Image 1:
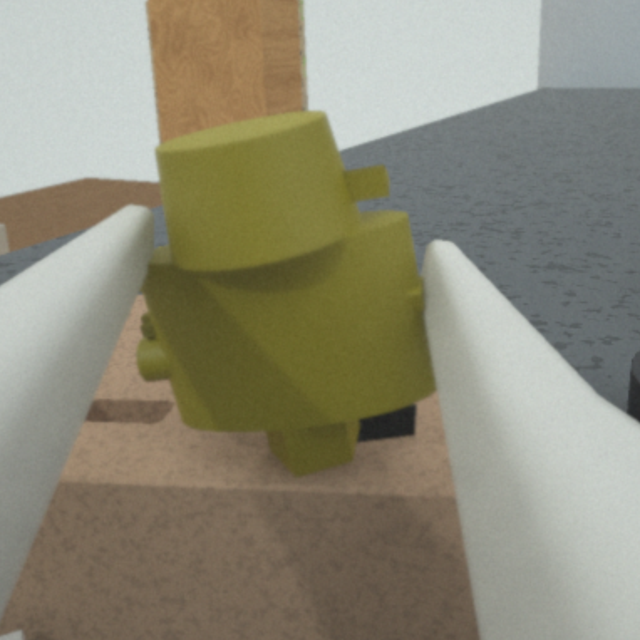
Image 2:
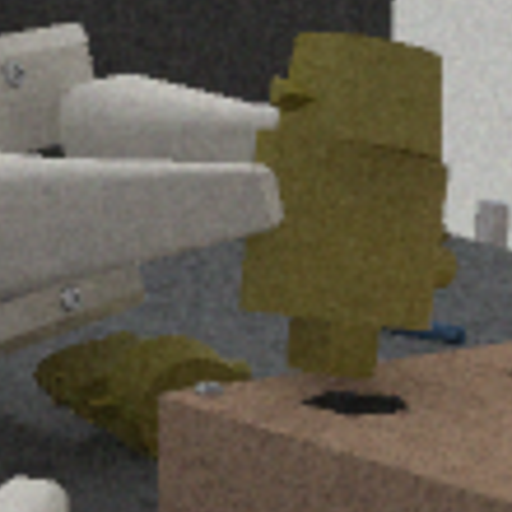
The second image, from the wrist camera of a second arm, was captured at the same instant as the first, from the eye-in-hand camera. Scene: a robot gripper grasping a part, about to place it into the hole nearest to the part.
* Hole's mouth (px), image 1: [372, 418]
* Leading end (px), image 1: [318, 449]
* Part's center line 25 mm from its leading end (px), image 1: [283, 304]
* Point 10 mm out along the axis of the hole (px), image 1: [371, 365]
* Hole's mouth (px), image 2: [357, 402]
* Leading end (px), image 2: [331, 373]
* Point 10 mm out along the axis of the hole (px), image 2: [360, 338]
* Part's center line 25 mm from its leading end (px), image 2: [350, 216]
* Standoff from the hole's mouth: 1 mm
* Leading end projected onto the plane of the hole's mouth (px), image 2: [331, 381]
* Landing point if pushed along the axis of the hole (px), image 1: [319, 457]

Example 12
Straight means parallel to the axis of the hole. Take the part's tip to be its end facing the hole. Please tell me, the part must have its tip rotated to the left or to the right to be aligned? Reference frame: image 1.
To the left.

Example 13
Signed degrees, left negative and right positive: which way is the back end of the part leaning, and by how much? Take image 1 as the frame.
-10°

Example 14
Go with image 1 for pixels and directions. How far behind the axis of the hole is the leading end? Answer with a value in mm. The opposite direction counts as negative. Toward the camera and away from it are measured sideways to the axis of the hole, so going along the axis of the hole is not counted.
-12

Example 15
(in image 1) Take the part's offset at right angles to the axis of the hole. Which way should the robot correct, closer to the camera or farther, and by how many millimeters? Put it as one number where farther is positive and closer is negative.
+12 mm

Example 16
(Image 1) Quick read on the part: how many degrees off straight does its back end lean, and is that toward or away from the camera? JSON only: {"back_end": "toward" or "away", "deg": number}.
{"back_end": "toward", "deg": 2}

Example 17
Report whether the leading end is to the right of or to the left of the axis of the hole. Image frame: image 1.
Left

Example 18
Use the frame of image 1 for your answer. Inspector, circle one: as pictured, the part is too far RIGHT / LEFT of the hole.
Left

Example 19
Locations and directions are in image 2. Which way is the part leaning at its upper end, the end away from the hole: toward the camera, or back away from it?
Back away from it
